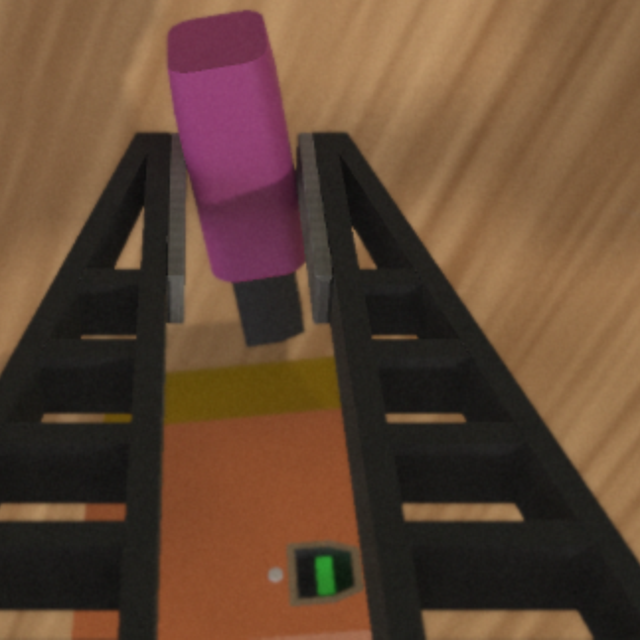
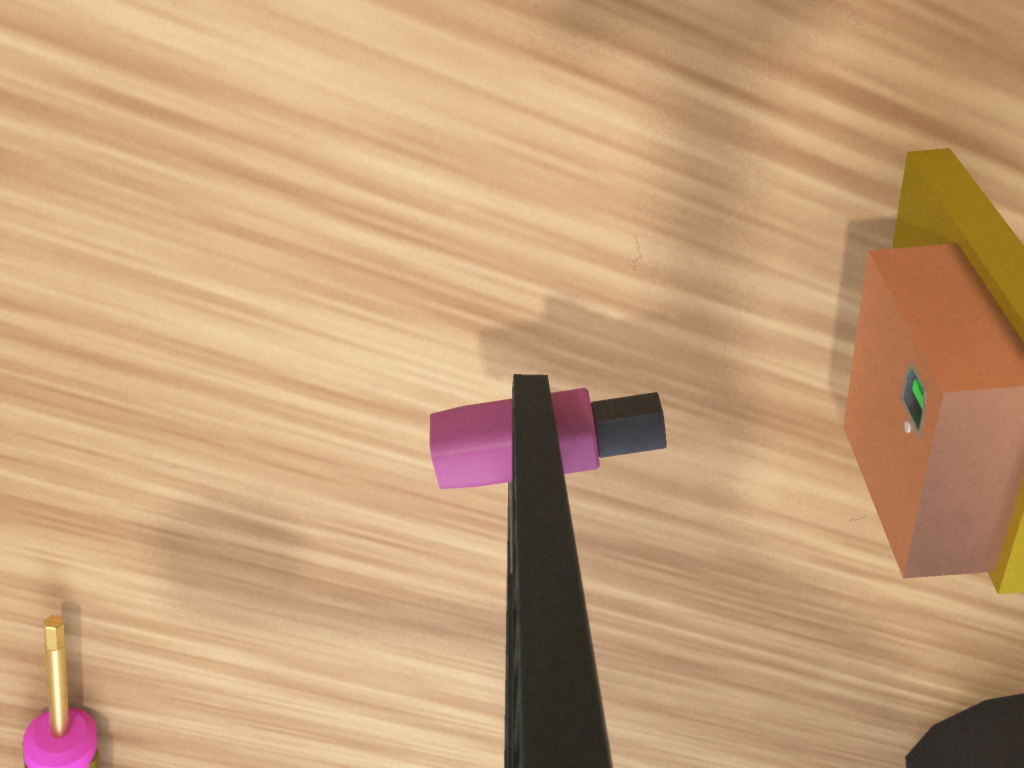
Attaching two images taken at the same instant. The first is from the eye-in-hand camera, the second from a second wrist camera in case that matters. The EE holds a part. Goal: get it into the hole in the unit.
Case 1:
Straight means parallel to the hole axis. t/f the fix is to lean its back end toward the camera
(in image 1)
false
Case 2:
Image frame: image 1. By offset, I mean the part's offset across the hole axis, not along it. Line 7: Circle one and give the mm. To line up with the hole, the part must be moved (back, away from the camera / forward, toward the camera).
Forward, toward the camera, 3 mm
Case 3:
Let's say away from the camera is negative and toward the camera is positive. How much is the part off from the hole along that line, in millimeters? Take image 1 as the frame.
-3 mm
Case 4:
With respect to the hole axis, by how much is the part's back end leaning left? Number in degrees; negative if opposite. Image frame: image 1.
3.2
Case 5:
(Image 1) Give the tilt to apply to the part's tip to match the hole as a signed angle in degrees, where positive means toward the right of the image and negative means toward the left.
-3.2°
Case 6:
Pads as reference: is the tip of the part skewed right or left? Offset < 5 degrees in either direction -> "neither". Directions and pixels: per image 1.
right
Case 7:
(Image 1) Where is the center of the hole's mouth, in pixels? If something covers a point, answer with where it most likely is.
(324, 571)
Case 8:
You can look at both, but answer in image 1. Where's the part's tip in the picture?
(274, 322)
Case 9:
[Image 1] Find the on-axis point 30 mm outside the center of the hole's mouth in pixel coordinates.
(304, 410)
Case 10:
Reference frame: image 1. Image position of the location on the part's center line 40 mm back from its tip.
(216, 42)
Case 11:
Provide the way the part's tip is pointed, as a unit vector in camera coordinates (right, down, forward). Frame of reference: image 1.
[0.19, 0.81, 0.55]
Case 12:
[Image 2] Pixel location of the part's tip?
(662, 417)
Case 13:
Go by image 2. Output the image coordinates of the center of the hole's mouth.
(914, 396)
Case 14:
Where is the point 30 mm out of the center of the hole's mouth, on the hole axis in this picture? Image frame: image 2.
(736, 411)
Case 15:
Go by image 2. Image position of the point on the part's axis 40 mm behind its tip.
(437, 451)
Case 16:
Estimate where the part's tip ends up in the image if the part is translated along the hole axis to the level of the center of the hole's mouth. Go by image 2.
(907, 397)
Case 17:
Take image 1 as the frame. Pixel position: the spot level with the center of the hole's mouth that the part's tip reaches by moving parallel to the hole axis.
(305, 557)
